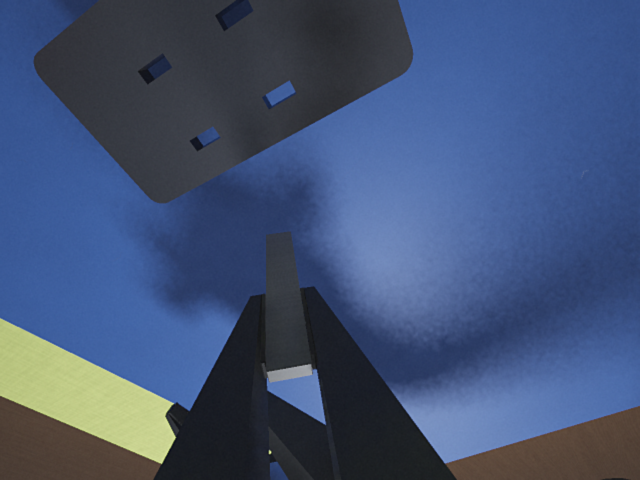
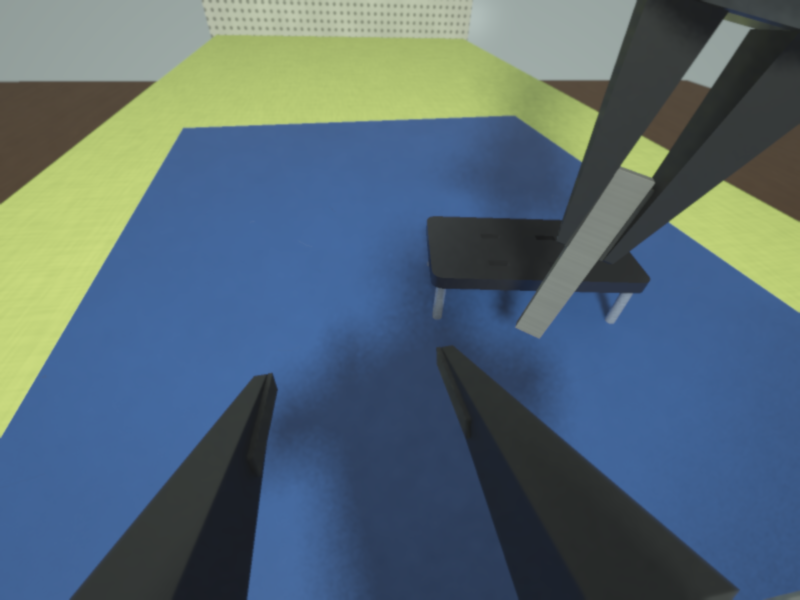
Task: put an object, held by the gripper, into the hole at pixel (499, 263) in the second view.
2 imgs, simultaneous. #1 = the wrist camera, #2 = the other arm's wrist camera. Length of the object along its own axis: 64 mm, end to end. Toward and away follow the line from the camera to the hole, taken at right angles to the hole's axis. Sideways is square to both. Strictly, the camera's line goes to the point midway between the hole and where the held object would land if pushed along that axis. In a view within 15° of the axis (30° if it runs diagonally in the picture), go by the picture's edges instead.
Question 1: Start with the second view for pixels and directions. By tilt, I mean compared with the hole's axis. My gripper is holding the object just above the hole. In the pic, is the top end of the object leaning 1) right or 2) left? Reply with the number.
1
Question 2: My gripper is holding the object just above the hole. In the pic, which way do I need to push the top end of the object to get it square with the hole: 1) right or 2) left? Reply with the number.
2
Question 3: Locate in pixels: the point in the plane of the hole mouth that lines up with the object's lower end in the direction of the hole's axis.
(526, 332)
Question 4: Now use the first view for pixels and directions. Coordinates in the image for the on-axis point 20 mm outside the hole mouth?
(181, 159)
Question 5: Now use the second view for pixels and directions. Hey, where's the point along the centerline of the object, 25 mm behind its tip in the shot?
(560, 282)
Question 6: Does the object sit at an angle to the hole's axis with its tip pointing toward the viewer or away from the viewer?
toward
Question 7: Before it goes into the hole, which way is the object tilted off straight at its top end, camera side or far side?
Far side
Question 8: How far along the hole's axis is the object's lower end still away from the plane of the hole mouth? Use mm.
1 mm
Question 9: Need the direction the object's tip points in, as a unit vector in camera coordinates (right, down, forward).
[-0.22, 0.71, 0.67]
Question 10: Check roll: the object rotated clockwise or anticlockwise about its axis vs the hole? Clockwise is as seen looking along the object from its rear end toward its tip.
clockwise
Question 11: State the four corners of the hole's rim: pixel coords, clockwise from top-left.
(487, 260), (508, 260), (510, 266), (489, 265)
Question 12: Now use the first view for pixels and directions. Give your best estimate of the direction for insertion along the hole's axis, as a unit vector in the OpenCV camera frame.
[0.01, -0.55, 0.83]
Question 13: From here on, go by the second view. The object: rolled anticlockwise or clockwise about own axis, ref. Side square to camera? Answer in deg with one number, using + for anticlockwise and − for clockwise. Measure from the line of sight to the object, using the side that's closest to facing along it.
13
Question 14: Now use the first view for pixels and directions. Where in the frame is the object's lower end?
(279, 237)
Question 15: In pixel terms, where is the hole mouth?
(204, 139)
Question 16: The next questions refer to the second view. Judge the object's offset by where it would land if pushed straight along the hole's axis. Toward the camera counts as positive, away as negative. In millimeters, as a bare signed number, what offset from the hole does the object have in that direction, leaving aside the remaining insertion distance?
39
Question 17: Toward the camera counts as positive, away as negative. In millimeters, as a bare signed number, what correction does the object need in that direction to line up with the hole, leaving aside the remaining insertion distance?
-39
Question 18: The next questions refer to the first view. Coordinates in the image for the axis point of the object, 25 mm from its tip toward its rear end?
(281, 272)
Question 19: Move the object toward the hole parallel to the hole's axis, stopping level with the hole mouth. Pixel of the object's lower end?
(279, 235)
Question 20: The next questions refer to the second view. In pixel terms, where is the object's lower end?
(527, 330)
